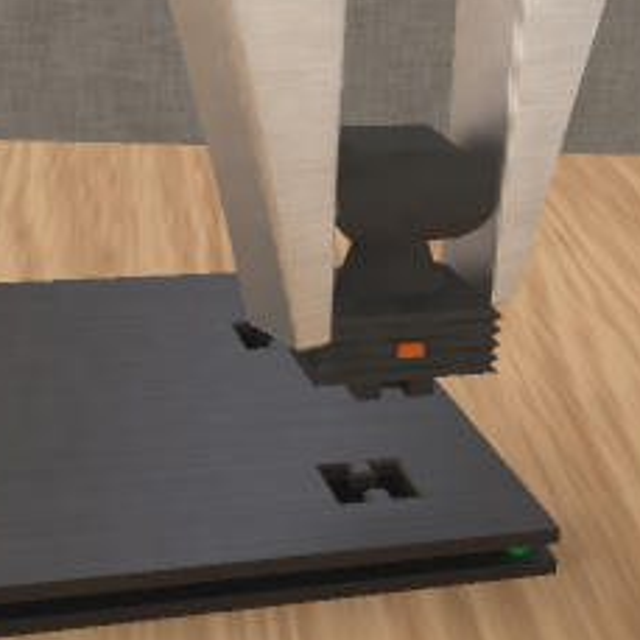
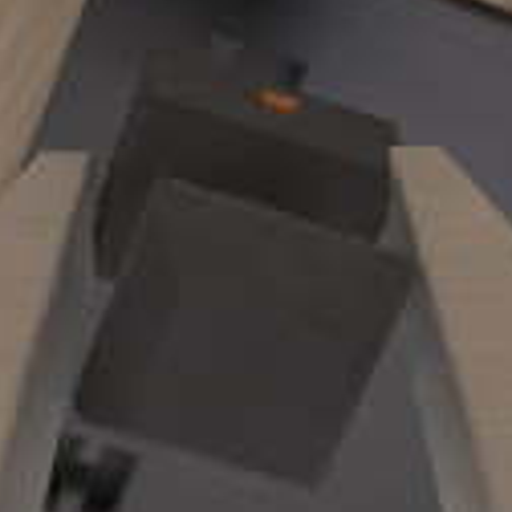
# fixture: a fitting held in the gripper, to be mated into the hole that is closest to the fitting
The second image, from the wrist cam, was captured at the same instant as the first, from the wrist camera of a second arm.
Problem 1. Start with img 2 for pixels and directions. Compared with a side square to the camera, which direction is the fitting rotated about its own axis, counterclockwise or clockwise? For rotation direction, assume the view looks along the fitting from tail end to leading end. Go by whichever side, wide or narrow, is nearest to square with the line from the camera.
Clockwise
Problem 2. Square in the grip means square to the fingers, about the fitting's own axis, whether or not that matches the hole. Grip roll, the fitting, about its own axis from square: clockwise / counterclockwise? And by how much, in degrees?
Clockwise, 21°
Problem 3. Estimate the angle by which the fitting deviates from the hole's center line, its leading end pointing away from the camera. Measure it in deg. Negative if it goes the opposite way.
0
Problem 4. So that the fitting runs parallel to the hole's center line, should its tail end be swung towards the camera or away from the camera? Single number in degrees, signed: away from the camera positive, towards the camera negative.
0
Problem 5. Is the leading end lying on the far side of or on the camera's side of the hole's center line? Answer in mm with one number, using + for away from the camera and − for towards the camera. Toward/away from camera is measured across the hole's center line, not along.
-1.7
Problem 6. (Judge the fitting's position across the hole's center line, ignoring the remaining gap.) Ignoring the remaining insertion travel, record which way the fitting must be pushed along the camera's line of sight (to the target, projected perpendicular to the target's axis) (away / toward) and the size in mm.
Away, 1.7 mm
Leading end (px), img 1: [382, 383]
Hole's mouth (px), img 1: [370, 480]
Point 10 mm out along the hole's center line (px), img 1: [373, 428]
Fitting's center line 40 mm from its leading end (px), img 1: [394, 151]
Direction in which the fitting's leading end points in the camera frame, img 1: [-0.07, 0.90, 0.43]
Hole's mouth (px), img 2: [241, 93]
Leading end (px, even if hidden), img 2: [241, 149]
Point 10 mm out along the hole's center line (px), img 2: [241, 126]
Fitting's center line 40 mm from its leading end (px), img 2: [241, 370]
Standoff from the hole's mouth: 19.1 mm
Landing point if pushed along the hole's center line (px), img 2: [241, 83]
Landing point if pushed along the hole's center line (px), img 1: [376, 483]
